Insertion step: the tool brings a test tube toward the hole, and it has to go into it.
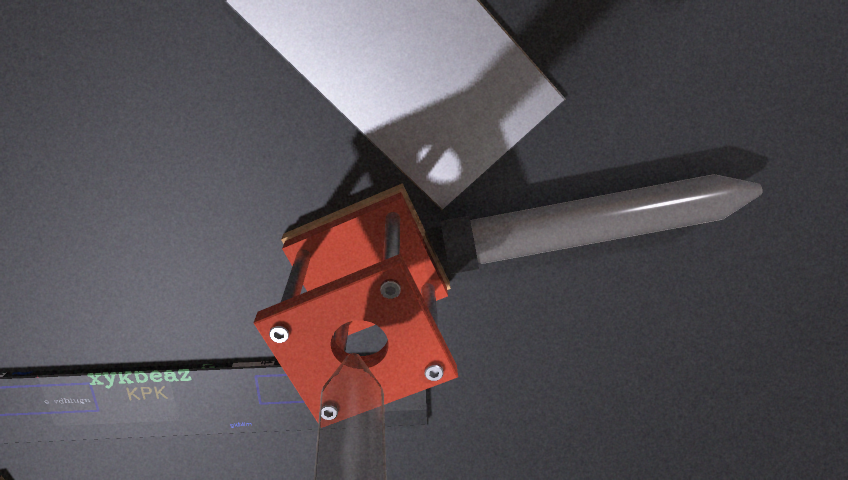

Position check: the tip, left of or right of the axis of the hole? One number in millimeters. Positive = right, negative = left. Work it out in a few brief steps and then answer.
Tip at (353, 358), hole at (359, 345)
Gap along the axis ≈ 9.0 mm
Pushed straight in, it lands at (355, 340)
Its miss has a component of 4.6 px left
Scale that way ≈ 3.53 px/mm
Offset = 4.6 / 3.53 = 1.3 mm
So: -1.3

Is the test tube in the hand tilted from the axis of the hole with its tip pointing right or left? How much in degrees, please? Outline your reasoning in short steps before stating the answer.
Tip at (353, 358)
30 mm back along its center line: (351, 443)
If it were straight, that would be at (344, 434)
The difference has a component of 7.7 px right
At about 4.34 px/mm, that's 7.7 / 4.34 = 1.8 mm
Its tail end leans asin(1.8 / 30) = 3° that way, so its tip points left
So: Left, 3°

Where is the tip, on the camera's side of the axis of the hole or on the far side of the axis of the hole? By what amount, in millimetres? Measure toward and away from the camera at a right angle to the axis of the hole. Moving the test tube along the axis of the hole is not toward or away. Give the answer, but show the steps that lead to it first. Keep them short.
Tip at (353, 358), hole at (359, 345)
Gap along the axis ≈ 9.0 mm
Pushed straight in, it lands at (355, 340)
Its miss has a component of 4.3 px towards the camera
Scale that way ≈ 2.96 px/mm
Offset = 4.3 / 2.96 = 1.5 mm
So: Camera's side, 1.5 mm

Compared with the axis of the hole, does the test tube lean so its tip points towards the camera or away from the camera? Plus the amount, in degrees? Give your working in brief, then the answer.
If it were straight, the test tube would be seen about 35° from end-on
It's seen about 41° from end-on
Its tail end leans 41 - 35 = 6° away from the camera, so its tip points towards the camera
So: Towards, 6°

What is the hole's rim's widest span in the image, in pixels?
58 px

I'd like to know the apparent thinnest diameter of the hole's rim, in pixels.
48 px

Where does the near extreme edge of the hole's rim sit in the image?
(362, 320)

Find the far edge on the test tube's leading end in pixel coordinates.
(352, 364)

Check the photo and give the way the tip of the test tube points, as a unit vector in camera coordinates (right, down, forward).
[-0.07, -0.51, 0.85]

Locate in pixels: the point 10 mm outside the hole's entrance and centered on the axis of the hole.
(357, 365)

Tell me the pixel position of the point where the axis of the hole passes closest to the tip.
(357, 363)

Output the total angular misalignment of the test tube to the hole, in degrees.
6°
